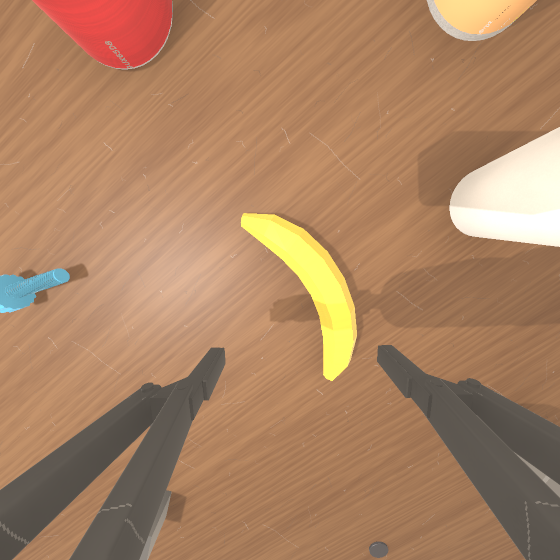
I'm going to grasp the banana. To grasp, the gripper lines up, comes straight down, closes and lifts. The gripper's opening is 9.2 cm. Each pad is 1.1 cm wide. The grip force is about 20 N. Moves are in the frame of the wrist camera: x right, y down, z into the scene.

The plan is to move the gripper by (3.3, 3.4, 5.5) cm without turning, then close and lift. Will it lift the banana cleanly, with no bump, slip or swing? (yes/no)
no
